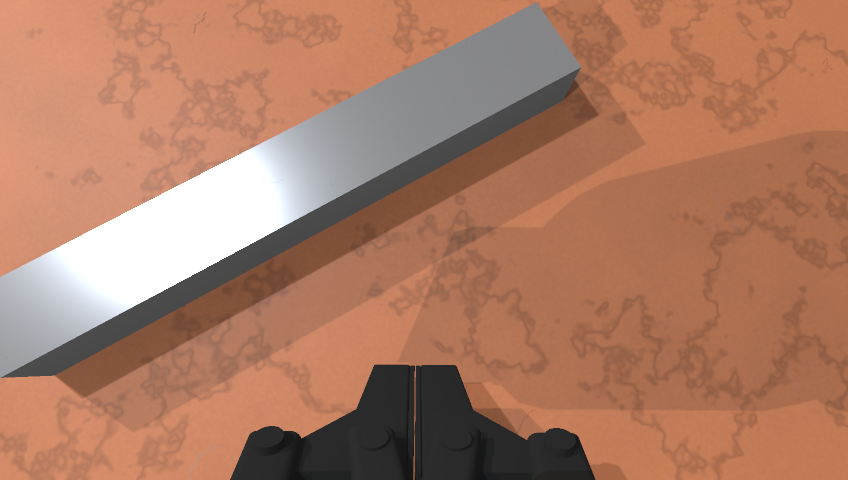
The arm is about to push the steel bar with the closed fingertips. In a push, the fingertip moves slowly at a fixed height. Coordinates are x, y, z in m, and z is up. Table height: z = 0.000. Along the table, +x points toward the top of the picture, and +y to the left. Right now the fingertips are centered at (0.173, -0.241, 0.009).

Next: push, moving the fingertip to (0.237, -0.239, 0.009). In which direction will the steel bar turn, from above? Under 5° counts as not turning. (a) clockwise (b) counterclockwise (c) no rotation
b
